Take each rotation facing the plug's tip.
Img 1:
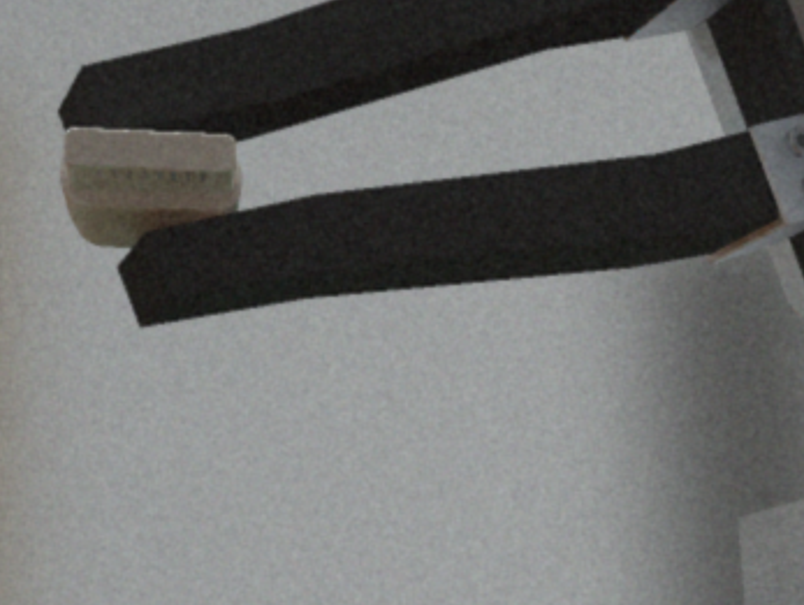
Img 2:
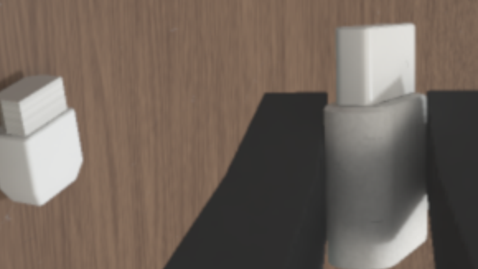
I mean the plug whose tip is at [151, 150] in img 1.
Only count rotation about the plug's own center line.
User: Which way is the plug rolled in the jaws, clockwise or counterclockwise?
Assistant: clockwise

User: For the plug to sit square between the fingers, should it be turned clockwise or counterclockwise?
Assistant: counterclockwise
